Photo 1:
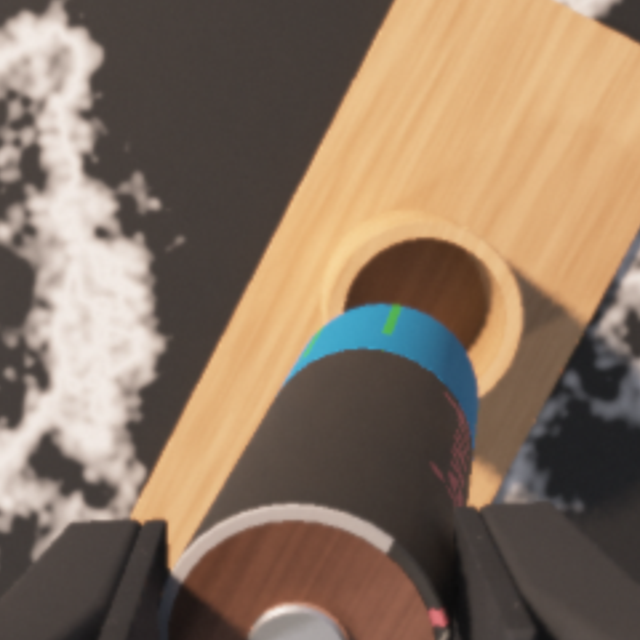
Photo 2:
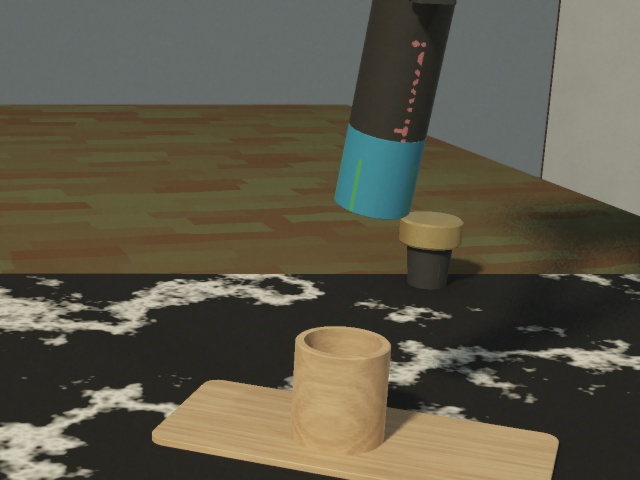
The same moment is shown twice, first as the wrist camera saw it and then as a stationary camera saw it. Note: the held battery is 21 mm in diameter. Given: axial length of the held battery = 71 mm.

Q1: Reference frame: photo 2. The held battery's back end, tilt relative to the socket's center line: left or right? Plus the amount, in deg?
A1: right, 7 degrees

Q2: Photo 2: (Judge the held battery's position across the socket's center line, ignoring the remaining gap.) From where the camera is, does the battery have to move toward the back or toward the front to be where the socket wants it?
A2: back

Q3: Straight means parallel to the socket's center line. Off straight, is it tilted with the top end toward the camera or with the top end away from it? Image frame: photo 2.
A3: Top toward

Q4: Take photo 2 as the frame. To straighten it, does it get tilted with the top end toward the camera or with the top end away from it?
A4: Top away
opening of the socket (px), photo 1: (424, 319)
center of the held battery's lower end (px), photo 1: (384, 395)
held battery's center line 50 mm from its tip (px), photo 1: (333, 550)
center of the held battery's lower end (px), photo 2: (371, 205)
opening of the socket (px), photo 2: (343, 341)
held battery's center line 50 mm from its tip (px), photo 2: (408, 26)
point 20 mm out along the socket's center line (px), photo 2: (347, 275)
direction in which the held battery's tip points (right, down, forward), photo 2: [-0.17, 0.92, 0.36]
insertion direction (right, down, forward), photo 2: [-0.06, 0.97, 0.25]
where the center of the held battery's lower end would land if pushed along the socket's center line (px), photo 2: (361, 350)
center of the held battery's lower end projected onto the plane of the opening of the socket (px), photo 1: (367, 345)

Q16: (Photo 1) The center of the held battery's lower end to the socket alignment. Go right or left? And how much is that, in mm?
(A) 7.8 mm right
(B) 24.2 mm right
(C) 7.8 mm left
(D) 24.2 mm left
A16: A

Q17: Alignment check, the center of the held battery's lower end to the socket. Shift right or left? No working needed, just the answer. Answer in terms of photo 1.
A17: right
